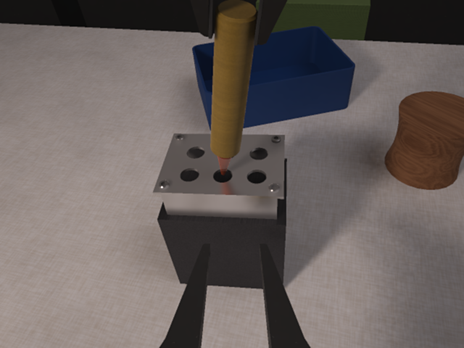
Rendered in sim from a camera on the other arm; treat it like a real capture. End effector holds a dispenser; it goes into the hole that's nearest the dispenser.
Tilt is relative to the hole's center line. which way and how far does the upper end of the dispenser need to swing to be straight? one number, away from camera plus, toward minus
+8°

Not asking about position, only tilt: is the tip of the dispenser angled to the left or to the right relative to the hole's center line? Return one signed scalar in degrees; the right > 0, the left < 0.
-8

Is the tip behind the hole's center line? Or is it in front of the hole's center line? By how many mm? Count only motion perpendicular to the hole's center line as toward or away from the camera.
1 mm behind
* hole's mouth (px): [222, 175]
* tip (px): [223, 173]
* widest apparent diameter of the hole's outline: 19 px
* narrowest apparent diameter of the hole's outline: 14 px
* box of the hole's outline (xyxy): [213, 168, 232, 182]
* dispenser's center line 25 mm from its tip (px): [225, 144]
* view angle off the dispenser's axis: 39°
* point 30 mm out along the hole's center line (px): [217, 135]
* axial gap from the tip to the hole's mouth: 0 mm
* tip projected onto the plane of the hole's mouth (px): [223, 174]
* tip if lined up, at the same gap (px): [222, 175]
